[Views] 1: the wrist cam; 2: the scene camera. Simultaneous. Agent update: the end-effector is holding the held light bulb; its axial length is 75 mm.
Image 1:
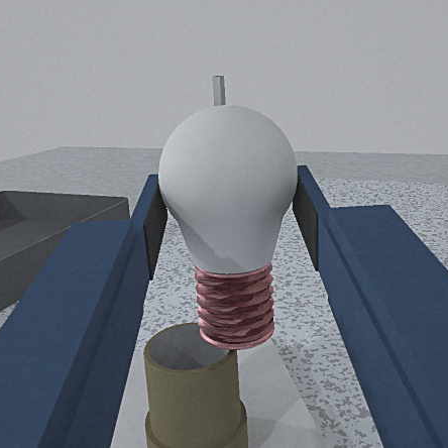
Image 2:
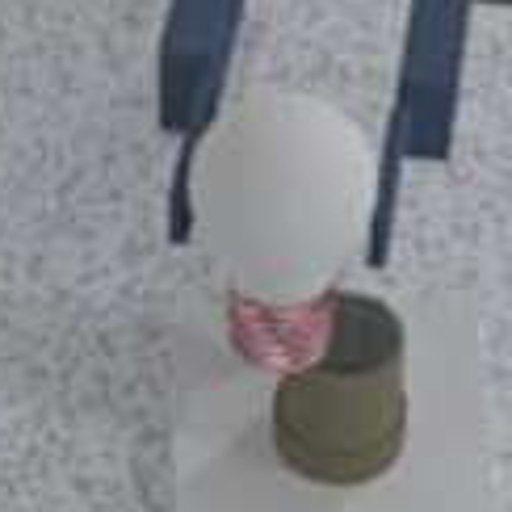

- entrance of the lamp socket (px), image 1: (190, 345)
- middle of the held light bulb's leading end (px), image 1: (236, 331)
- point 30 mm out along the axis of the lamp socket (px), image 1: (183, 260)
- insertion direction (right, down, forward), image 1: [0.06, 0.97, 0.22]
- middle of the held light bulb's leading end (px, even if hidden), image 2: (279, 335)
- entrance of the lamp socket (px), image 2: (344, 334)
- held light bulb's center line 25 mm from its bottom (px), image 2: (281, 268)
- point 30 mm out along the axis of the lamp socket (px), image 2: (348, 251)
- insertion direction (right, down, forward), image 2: [-0.02, 0.67, 0.74]
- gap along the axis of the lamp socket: 0.002 m
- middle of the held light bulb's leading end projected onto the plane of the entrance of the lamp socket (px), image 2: (279, 340)
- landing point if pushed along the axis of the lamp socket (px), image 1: (237, 336)
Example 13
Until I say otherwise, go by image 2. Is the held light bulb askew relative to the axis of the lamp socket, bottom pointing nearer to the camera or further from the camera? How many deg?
1° further
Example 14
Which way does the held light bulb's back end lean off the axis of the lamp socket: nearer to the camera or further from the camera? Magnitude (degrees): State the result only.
1° nearer
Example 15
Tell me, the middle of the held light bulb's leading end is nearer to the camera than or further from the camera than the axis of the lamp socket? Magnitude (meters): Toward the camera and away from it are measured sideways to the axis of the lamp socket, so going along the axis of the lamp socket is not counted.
0.003 m nearer
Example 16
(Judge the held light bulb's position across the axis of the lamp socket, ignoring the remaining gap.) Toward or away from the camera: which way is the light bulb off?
Toward the camera
